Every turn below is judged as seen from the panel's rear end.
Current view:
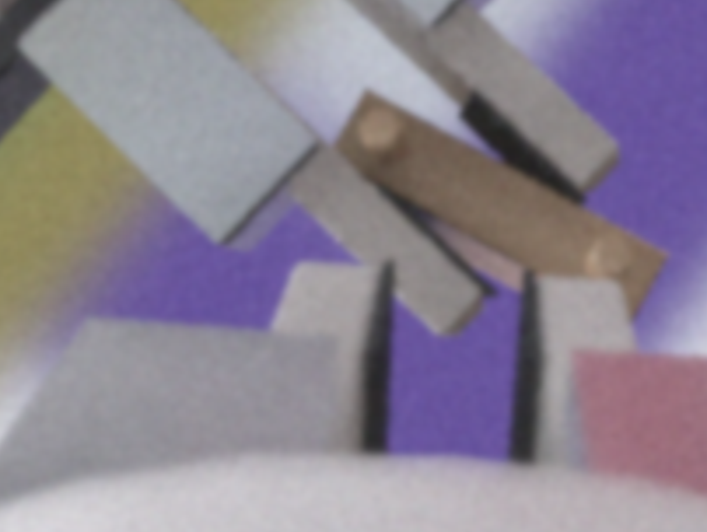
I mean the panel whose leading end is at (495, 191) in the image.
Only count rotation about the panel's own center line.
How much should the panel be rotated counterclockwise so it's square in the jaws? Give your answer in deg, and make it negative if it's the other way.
13.7

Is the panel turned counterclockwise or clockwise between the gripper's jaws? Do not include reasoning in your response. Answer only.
Clockwise
